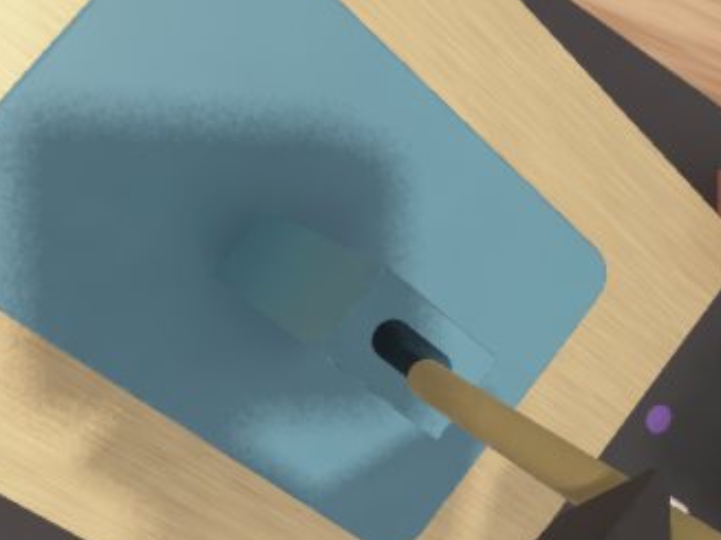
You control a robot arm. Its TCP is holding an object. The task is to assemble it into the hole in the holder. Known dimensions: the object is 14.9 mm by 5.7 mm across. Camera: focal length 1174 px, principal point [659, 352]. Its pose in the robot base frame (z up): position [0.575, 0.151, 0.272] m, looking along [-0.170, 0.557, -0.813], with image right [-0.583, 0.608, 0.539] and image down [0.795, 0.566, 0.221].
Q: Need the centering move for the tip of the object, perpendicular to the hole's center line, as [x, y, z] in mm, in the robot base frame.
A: [-2.3, 0.0, 0.0]
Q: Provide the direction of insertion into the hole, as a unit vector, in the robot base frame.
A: [0.00, 0.00, -1.00]
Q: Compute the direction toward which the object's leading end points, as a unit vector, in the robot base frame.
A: [0.00, -0.04, -1.00]
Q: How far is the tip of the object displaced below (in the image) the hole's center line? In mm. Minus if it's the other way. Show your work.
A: Leading end at [446, 393], hole at [412, 355]
Gap along the axis ≈ 17.8 mm
Pushed straight in, it lands at [404, 366]
Its miss has a component of 9.8 px toward the bottom of the picture
Scale that way ≈ 5.88 px/mm
Offset = 9.8 / 5.88 = 1.7 mm
Final answer: 1.7
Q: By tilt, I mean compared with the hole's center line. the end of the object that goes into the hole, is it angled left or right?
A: left
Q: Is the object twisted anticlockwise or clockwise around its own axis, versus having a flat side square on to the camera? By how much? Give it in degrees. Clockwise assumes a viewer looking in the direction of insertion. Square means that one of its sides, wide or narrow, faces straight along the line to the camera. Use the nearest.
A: 4° clockwise
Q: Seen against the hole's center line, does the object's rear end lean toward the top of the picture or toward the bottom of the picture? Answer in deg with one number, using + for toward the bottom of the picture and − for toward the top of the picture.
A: 2
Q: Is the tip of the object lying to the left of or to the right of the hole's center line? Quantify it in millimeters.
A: 1.5 mm left
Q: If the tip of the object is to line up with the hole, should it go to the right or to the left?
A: Right
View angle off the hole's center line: 25°
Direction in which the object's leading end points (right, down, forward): [-0.57, -0.25, 0.79]
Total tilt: 3°
